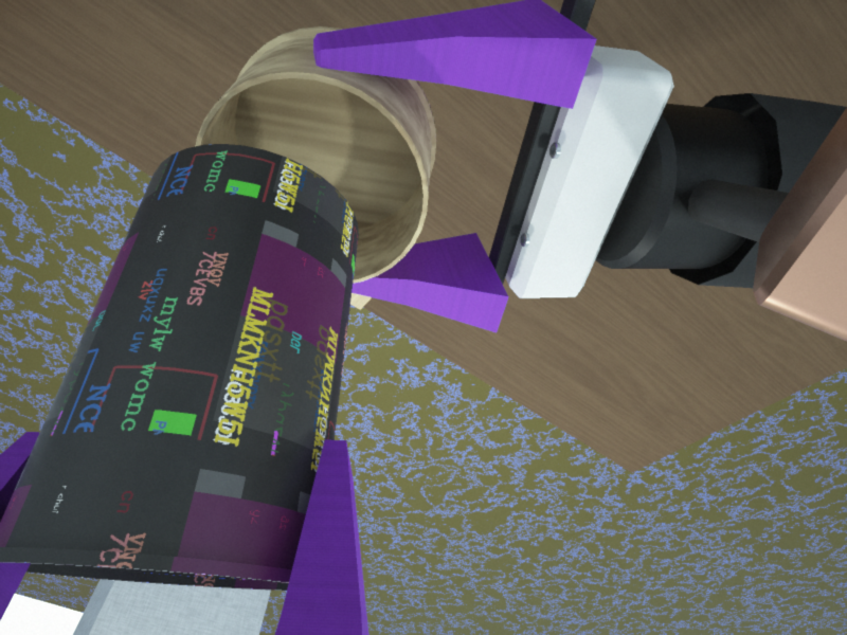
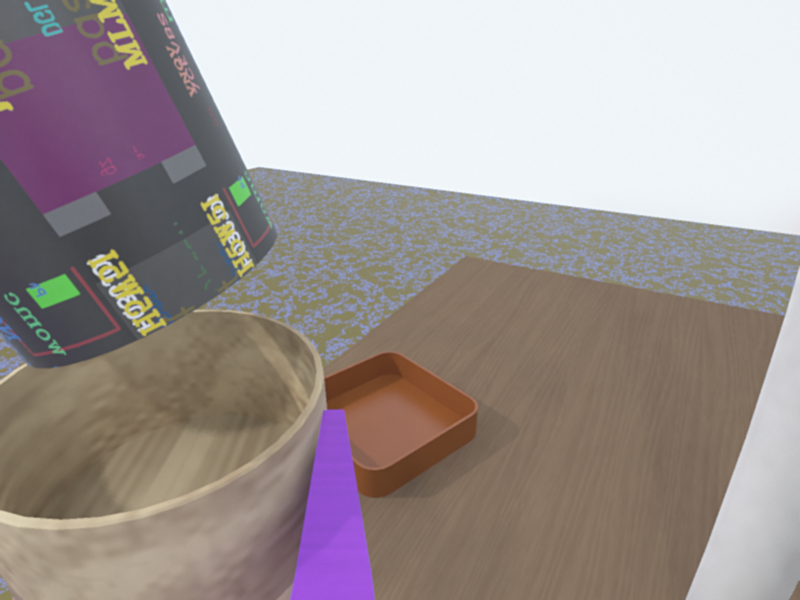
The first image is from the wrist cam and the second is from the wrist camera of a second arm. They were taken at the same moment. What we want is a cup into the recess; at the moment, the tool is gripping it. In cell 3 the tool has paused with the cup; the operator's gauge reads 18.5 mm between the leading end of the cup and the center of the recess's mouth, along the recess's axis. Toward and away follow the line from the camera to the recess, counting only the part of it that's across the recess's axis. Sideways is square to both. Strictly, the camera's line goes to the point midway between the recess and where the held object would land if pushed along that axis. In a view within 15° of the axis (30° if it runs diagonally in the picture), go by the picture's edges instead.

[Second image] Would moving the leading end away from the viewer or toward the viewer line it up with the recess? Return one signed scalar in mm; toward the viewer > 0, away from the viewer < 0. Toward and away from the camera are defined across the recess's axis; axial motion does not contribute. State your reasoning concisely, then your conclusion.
The second image: leading end at (158, 283), recess at (156, 386)
The first image: leading end at (258, 221), recess at (312, 194)
Let g be the gap along the axis, d the offset away from the second image's camera, and s the offset to the right in the second image
s ≈ 5.4 mm
In the second image it looks 20.5 mm out along the axis: 0.84 g + 0.54 d - 0.01 s = 20.5
In the first image it looks -10.3 mm across the axis (right is positive): -0.68 d - 0.73 s = -10.3
Solving: g = 18.5 mm, d = 9.4 mm
Final answer: 9.4

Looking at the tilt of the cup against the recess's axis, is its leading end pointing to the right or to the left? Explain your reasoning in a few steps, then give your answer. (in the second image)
Leading end at (158, 283)
30 mm back along its center line: (66, 145)
If it were straight, that would be at (121, 134)
The difference has a component of 57.5 px to the left
At about 6.28 px/mm, that's 57.5 / 6.28 = 9.2 mm
Its tail end leans asin(9.2 / 30) = 18° that way, so its leading end points to the right
Final answer: Right

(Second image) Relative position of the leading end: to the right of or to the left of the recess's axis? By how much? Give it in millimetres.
5.4 mm right
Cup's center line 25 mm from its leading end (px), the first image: (237, 300)
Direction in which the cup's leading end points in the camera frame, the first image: [0.05, -0.87, 0.49]
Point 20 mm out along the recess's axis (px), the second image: (132, 300)
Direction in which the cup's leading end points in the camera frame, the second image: [0.33, 0.82, 0.47]
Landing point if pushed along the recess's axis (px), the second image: (176, 357)
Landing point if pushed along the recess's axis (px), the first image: (275, 188)

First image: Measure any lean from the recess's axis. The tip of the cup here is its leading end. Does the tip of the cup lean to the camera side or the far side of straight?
It leans to the camera side, by 17°.

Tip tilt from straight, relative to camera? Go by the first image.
17° toward the camera.
